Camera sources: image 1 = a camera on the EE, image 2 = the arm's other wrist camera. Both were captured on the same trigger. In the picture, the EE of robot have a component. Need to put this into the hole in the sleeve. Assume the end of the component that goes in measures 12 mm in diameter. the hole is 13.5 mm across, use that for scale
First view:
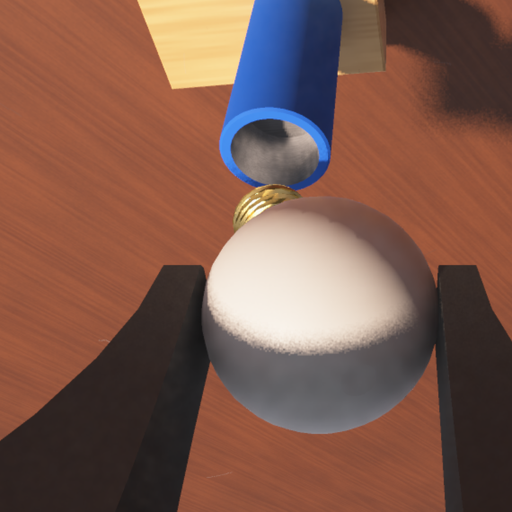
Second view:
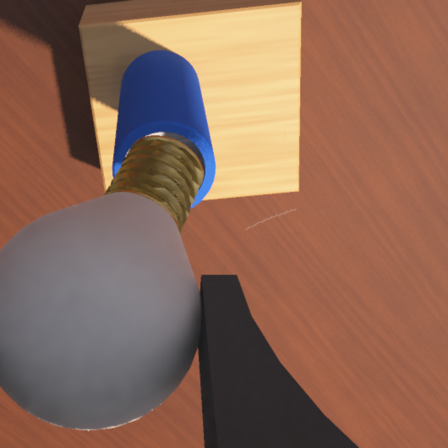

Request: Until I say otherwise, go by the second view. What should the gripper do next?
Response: Tilt the component's tail end 22° right and 20° toward the camera, pivoting on its leading end. Move the component 0.5 mm left and 5.2 mm away from the camera. Then guide it straight in.
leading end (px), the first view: x=271, y=219
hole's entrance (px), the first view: x=275, y=153
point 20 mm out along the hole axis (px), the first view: x=258, y=252
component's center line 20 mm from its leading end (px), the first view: x=305, y=281
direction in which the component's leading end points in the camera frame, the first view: [-0.35, -0.42, 0.84]
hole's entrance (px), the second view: x=164, y=171
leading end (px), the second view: x=167, y=164
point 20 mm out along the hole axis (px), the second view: x=166, y=233
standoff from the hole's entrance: 8.8 mm
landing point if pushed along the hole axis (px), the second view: x=165, y=140
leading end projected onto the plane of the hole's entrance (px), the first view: x=277, y=179
